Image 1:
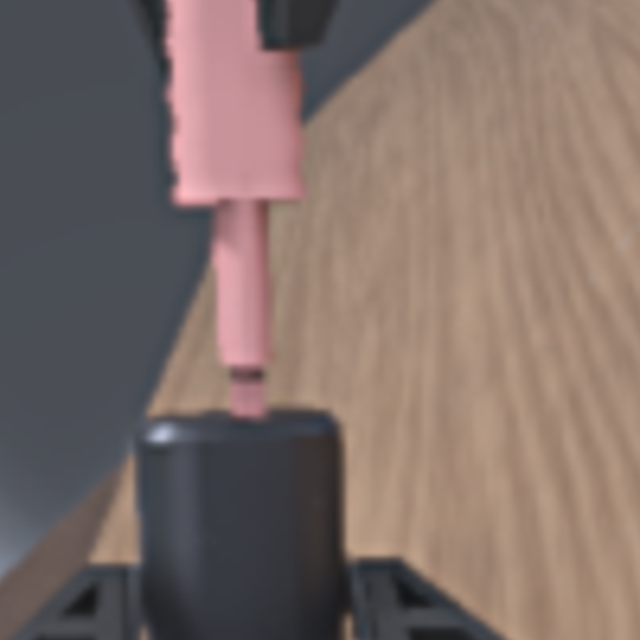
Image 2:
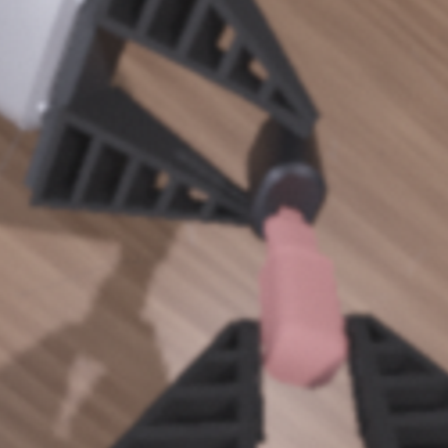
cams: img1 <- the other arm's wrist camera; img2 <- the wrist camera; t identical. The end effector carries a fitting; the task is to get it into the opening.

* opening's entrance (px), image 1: [248, 414]
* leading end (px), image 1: [248, 413]
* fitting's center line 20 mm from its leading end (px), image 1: [241, 236]
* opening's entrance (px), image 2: [288, 215]
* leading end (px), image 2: [289, 216]
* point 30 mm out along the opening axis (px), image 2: [297, 291]
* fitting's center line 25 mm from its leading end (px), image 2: [296, 278]
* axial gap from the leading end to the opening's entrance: 0.2 mm
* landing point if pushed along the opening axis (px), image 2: [289, 215]
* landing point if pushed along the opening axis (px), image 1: [248, 414]

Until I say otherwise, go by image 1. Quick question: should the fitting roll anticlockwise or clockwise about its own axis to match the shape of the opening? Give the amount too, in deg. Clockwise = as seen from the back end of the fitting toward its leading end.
Unclear from this view: probably between 20.0° clockwise and 19.0° anticlockwise. I'd look again from closer, or from another side.

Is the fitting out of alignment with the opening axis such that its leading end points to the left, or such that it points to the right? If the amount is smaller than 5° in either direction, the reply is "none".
none

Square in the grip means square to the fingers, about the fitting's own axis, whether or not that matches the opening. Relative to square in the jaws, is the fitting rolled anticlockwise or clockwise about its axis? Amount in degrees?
Can't tell exactly from this view: somewhere between 38.0° clockwise and 1.0° anticlockwise. A closer look or another angle would help.

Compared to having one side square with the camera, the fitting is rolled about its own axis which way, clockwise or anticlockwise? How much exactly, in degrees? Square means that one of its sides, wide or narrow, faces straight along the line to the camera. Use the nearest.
Can't tell exactly from this view: somewhere between 5.0° clockwise and 56.0° anticlockwise. I'd look again from closer, or from another side.

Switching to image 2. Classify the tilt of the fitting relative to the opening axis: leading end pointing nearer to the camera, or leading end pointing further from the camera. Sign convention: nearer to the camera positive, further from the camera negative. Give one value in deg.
+0.1
